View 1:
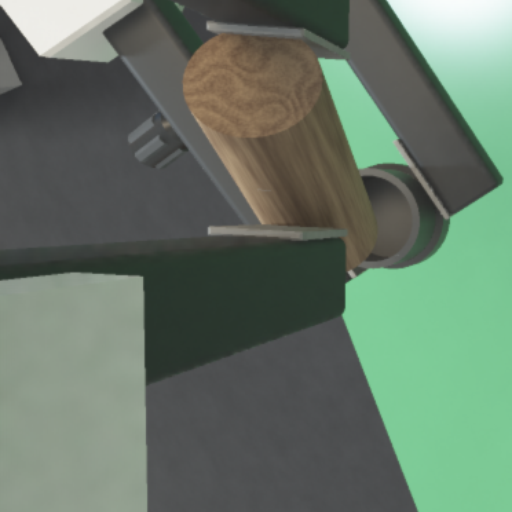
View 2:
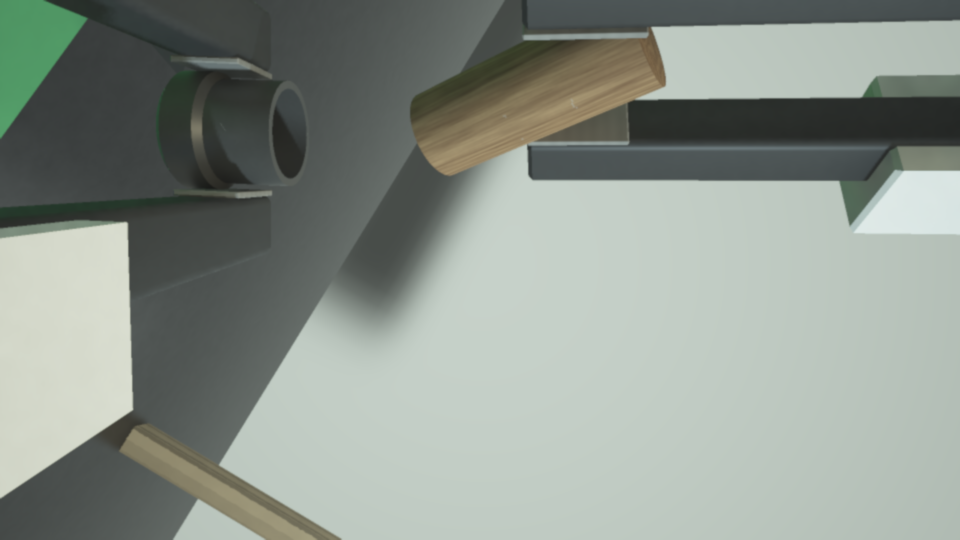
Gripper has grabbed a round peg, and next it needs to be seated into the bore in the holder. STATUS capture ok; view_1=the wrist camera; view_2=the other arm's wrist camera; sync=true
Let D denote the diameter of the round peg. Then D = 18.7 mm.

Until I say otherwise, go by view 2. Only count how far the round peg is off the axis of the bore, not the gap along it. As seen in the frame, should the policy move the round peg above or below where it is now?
Below
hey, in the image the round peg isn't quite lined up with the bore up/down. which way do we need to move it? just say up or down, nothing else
down
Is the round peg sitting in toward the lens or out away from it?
out
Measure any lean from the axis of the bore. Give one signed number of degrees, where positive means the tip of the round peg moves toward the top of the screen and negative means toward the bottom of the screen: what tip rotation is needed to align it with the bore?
23
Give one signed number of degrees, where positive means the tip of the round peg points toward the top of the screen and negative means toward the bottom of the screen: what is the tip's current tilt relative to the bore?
-23
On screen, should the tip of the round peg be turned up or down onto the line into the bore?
up
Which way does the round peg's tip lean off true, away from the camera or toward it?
Away
